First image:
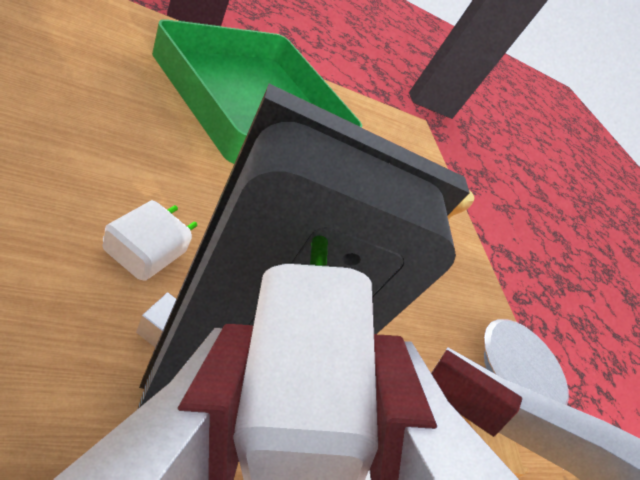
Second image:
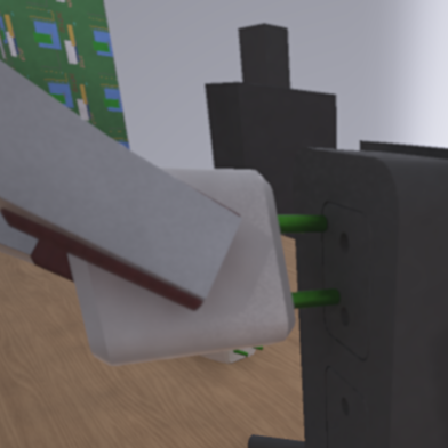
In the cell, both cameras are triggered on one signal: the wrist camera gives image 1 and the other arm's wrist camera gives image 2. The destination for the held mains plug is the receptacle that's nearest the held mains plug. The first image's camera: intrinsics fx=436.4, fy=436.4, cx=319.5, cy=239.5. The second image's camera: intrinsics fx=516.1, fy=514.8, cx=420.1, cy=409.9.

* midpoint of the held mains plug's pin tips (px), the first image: [318, 262]
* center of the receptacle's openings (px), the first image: [336, 277]
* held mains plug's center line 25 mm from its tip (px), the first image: [313, 337]
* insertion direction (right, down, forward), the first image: [0.05, -0.71, 0.70]
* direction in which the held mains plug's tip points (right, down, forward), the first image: [0.05, -0.71, 0.70]
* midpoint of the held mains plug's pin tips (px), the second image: [331, 260]
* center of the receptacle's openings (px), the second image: [344, 281]
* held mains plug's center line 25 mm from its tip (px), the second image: [235, 265]
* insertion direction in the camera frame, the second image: [0.85, -0.20, 0.49]
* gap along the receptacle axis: 0 mm
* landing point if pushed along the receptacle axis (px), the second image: [332, 260]
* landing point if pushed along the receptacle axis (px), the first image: [318, 262]

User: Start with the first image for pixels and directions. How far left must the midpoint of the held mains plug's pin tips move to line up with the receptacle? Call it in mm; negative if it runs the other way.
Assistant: -5

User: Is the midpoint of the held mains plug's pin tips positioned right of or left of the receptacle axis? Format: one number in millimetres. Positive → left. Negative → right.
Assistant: 5

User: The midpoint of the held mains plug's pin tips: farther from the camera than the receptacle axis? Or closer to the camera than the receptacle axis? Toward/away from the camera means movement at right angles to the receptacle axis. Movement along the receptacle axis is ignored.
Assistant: closer

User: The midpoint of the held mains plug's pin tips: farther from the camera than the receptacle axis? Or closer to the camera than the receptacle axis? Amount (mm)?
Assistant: 7 mm closer

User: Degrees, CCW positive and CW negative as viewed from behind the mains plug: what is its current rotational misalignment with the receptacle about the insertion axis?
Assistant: 23°

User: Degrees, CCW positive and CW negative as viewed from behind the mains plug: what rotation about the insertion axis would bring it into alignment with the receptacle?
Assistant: -23°

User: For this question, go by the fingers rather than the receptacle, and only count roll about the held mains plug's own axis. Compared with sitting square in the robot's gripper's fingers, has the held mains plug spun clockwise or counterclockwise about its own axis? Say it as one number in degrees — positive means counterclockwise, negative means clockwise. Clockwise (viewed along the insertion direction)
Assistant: 0

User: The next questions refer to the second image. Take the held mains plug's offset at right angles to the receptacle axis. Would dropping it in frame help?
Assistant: Yes

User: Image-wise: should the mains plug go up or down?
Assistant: Down
